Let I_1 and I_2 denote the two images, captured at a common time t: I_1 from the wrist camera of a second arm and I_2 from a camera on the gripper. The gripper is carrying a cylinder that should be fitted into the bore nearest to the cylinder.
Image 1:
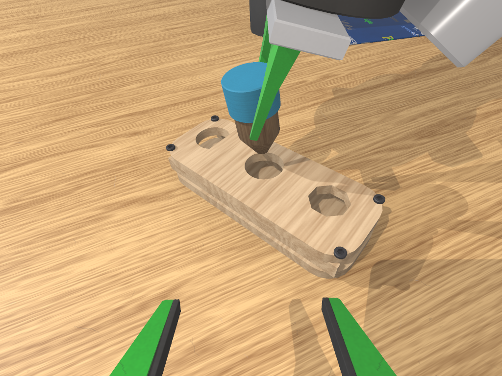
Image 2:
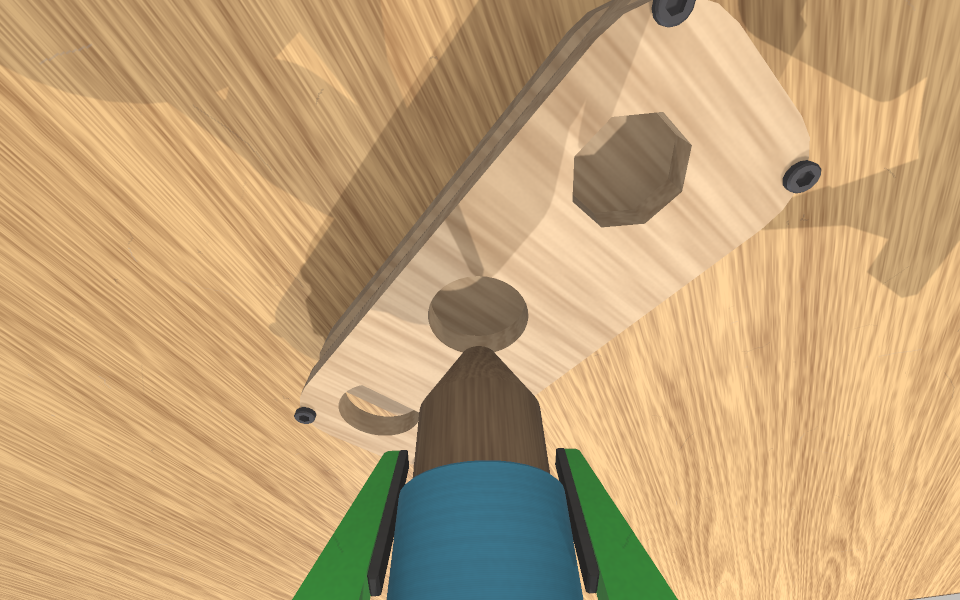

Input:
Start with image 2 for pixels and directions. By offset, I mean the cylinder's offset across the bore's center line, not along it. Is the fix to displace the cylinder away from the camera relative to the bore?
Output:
No

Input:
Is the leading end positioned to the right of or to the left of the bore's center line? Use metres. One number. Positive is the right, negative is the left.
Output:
0.000

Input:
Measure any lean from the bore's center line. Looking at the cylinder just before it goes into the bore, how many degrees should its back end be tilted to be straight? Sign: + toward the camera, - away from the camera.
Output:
+7°

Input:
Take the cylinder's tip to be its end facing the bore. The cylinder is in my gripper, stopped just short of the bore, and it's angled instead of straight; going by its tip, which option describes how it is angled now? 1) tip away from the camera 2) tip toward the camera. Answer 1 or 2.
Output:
2

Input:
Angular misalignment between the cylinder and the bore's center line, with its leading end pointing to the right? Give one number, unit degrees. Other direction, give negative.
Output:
-1

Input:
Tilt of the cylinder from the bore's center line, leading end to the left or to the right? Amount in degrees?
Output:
left, 1°

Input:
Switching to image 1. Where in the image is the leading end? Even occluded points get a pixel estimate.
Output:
[262, 149]

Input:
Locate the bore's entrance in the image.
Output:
[264, 165]

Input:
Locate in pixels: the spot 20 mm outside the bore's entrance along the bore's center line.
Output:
[263, 140]

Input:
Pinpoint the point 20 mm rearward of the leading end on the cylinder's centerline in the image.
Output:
[257, 123]

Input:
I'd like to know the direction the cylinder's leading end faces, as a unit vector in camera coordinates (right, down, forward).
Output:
[0.17, 0.65, 0.74]

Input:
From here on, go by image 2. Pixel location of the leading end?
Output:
[478, 357]

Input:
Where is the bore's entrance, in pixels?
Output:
[478, 318]

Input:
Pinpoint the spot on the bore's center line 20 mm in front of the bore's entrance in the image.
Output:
[478, 378]

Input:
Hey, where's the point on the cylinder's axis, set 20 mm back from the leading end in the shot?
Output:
[480, 440]

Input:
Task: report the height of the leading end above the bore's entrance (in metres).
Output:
0.013 m

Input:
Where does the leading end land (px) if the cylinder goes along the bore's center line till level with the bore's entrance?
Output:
[478, 320]

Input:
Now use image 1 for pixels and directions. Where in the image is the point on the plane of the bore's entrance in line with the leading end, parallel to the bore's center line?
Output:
[262, 165]
